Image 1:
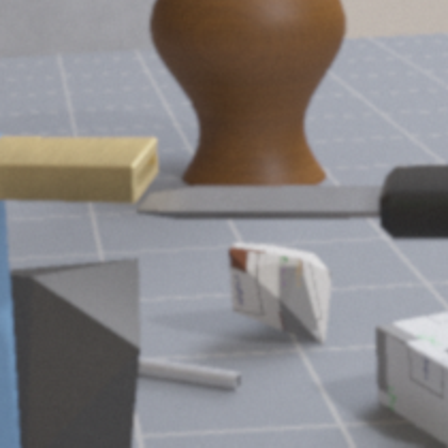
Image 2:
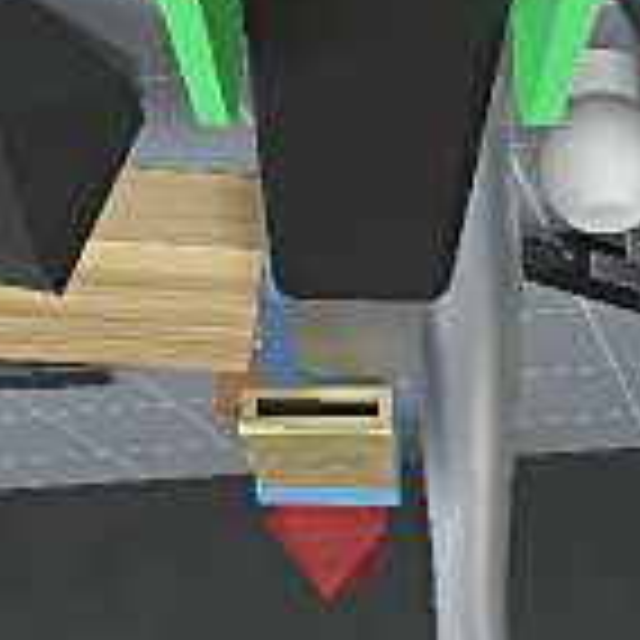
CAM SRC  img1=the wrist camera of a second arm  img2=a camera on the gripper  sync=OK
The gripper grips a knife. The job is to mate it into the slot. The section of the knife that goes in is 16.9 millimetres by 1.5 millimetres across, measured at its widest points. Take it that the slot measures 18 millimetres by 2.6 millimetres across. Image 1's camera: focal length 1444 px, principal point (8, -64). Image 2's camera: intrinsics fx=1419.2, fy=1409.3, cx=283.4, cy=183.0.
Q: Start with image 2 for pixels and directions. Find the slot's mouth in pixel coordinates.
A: (317, 407)
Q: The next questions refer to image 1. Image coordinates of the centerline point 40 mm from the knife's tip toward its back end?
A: (363, 201)
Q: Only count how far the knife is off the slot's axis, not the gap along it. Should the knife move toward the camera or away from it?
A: away
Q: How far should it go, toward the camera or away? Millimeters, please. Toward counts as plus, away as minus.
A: -4 mm
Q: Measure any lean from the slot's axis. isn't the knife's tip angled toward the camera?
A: no
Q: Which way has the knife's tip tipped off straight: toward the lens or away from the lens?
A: Away from the lens, by 3°.
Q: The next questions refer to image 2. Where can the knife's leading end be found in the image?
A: (356, 375)
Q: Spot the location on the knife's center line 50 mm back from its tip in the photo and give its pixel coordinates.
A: (362, 249)
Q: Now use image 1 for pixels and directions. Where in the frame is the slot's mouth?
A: (146, 169)
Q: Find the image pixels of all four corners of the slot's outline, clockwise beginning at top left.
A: (155, 151), (155, 164), (137, 188), (136, 174)
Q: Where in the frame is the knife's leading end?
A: (143, 203)
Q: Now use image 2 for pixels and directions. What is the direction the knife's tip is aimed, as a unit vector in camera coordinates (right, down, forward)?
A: [0.03, 0.42, 0.91]
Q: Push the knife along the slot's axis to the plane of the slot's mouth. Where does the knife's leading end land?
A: (356, 376)
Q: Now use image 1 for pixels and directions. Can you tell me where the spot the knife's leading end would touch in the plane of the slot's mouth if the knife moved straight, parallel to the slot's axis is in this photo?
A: (142, 203)
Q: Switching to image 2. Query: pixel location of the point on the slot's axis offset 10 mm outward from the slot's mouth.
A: (313, 385)
